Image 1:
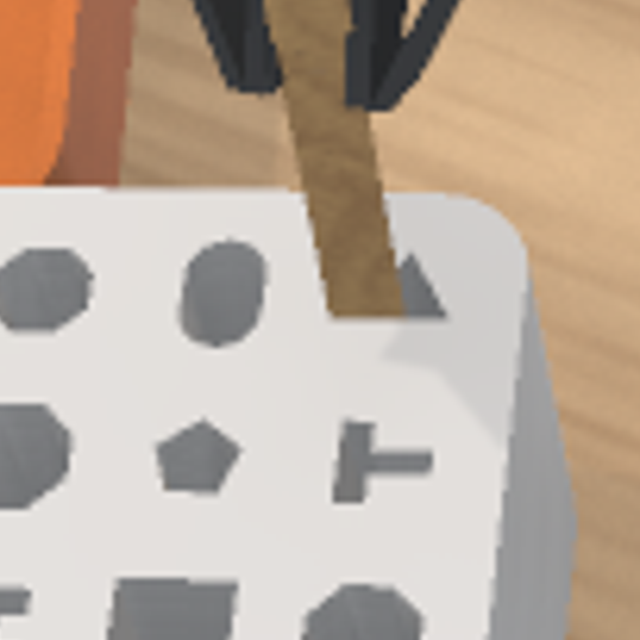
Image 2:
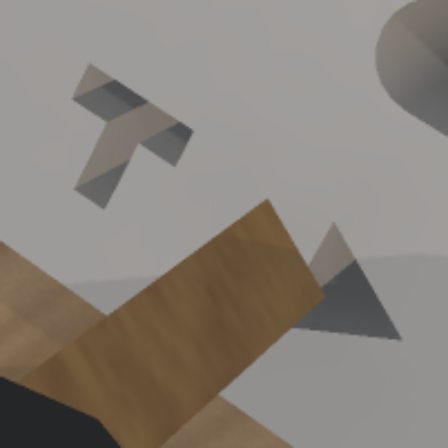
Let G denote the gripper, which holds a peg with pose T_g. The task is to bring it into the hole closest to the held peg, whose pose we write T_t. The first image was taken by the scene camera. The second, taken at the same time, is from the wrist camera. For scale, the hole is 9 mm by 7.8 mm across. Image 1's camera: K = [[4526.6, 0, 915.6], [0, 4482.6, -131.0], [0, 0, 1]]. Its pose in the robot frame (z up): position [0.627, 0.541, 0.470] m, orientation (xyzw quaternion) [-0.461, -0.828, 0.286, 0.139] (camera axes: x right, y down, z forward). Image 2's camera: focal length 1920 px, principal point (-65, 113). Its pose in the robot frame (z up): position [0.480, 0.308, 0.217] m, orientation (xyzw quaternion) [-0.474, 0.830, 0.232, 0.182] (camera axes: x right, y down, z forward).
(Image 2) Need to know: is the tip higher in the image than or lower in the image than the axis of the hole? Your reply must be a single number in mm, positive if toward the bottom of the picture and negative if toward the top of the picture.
-3.7
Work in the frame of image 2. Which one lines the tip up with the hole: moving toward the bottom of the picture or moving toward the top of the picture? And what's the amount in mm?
down, 3.7 mm
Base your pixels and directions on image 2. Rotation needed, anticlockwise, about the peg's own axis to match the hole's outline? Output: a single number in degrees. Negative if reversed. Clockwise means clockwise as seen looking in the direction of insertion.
0
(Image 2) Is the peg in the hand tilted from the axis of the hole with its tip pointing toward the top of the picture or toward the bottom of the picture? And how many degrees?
up, 2°
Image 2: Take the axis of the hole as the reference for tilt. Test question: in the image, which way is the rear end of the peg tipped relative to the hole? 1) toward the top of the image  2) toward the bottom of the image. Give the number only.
2
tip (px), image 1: (371, 302)
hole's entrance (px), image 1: (406, 296)
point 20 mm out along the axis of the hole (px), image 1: (379, 184)
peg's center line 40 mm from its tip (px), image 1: (324, 59)
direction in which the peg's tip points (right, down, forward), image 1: [0.01, 0.61, 0.79]
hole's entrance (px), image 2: (336, 296)
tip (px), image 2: (271, 259)
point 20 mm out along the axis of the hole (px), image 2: (216, 395)
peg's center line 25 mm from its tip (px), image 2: (98, 398)
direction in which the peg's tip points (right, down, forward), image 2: [0.52, -0.24, 0.82]
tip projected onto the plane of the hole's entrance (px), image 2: (301, 237)
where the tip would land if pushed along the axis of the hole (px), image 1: (378, 331)
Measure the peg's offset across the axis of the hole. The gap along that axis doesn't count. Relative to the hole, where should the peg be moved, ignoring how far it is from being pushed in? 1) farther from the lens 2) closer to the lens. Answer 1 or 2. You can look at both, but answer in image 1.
1
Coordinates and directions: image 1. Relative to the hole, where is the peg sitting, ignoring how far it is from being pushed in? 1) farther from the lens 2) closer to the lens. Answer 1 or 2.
2
